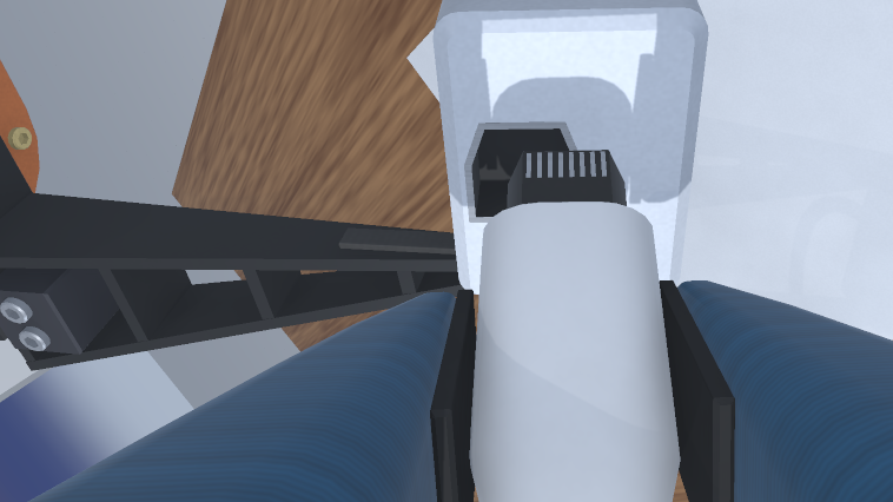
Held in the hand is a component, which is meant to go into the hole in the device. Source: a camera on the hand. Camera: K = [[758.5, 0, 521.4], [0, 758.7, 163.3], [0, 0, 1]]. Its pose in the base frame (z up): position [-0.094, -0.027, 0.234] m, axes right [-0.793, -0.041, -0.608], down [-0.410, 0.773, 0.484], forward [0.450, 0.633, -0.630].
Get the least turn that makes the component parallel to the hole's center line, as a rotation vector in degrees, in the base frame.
[12, 1, 8]
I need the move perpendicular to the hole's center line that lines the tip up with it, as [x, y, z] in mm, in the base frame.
[3.6, 7.4, 3.3]
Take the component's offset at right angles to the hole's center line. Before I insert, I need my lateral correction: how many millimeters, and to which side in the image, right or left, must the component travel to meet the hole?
5.3 mm, left
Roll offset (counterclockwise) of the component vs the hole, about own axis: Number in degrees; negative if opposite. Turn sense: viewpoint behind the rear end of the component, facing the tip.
1
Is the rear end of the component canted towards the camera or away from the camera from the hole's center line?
Away
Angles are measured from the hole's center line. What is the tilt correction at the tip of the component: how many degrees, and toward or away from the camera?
14° away from the camera
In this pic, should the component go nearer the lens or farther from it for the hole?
Farther
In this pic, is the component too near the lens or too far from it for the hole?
Too near
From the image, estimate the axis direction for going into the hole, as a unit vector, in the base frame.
[0.58, 0.08, -0.81]
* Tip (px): (566, 189)
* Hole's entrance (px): (523, 174)
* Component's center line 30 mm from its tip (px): (573, 447)
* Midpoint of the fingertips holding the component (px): (568, 351)
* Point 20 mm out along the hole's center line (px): (519, 276)
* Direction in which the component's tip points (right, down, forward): [0.02, -0.75, 0.66]
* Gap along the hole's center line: 13.0 mm
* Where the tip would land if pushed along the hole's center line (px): (563, 129)
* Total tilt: 14°
